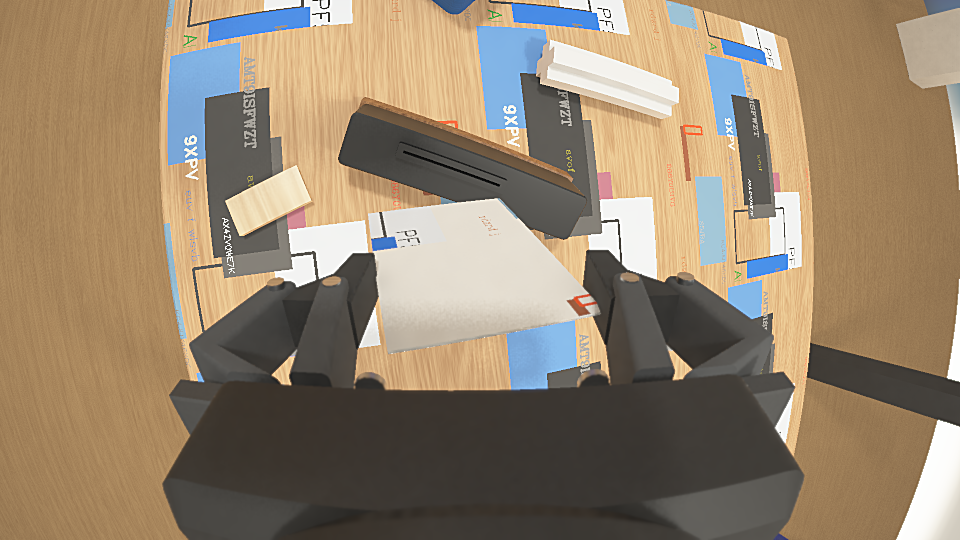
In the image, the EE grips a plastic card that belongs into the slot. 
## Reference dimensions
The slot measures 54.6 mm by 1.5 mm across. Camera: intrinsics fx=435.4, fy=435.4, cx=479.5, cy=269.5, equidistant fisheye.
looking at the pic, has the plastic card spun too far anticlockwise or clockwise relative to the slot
anticlockwise

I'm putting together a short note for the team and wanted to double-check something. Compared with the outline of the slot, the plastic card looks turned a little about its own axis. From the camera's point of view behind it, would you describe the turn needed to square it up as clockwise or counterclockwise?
Clockwise

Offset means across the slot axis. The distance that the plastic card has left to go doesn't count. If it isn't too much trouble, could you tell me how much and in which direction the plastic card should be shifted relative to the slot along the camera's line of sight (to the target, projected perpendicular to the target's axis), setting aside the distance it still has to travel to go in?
2 mm away from the camera

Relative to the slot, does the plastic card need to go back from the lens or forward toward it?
Back from the lens, 2 mm.

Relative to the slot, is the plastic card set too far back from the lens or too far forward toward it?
Too far forward toward the lens, 2 mm.

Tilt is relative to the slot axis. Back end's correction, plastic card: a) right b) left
b

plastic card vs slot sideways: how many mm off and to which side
10 mm, left
